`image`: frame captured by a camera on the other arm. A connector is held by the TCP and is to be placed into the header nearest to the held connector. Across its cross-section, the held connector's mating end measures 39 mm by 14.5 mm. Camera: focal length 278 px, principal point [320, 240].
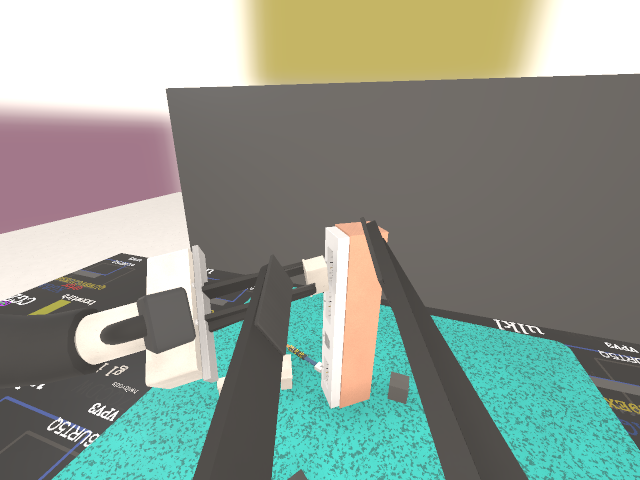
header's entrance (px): [329, 266]
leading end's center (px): [325, 273]
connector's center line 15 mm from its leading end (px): [311, 277]
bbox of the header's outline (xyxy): [326, 246, 333, 287]
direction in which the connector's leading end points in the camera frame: [0.95, -0.25, 0.16]
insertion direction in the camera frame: [0.94, -0.10, 0.32]
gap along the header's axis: 9.7 mm
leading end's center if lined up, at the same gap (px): [320, 267]
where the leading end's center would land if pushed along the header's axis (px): [335, 272]
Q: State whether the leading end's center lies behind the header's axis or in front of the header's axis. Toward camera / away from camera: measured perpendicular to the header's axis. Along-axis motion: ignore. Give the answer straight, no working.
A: in front
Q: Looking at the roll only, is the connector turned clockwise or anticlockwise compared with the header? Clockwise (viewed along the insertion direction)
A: clockwise
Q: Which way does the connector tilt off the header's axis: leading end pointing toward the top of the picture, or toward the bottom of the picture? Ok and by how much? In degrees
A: up, 7°
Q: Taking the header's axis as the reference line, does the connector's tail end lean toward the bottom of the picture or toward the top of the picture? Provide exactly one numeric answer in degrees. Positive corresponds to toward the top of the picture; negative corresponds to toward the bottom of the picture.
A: -7
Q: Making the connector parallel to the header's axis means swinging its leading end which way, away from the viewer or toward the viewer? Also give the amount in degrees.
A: away, 10°
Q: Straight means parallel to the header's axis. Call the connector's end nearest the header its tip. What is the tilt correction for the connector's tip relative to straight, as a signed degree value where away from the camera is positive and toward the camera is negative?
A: +10°
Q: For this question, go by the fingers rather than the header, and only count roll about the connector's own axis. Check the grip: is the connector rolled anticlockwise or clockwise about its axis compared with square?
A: anticlockwise
